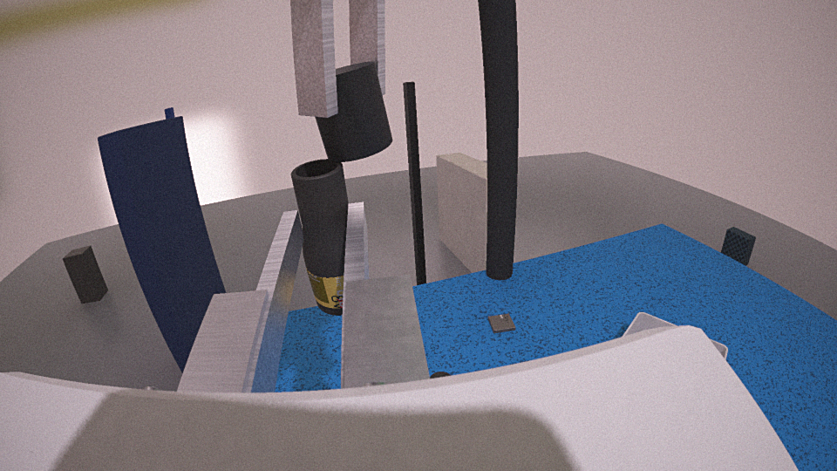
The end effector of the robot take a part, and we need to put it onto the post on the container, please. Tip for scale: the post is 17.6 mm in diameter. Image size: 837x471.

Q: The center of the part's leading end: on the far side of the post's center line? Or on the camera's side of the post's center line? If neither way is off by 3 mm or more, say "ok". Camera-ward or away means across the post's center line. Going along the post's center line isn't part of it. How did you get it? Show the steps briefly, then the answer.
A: Leading end at (360, 148), post at (316, 168)
Gap along the axis ≈ 2.1 mm
Pushed straight on, it lands at (360, 153)
Its miss has a component of 7.1 px away from the camera
Scale that way ≈ 0.97 px/mm
Offset = 7.1 / 0.97 = 7.3 mm
=> far side
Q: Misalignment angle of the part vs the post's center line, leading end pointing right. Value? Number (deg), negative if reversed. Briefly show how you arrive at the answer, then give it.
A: Leading end at (360, 148)
20 mm back along its center line: (345, 93)
If it were straight, that would be at (353, 91)
The difference has a component of 8.5 px left
At about 3.03 px/mm, that's 8.5 / 3.03 = 2.8 mm
Its tail end leans asin(2.8 / 20) = 8° that way, so its leading end points right
=> 8
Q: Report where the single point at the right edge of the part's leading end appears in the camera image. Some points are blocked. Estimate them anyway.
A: (392, 139)
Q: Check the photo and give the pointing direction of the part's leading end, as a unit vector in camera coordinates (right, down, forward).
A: [0.19, 0.81, 0.55]
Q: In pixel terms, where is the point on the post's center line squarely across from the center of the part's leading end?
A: (315, 162)
